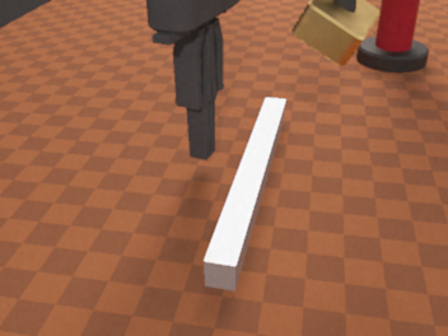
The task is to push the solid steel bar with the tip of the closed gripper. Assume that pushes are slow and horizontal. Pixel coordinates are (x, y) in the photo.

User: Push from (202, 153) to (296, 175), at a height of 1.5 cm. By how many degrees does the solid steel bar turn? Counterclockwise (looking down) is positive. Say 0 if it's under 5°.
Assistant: -12
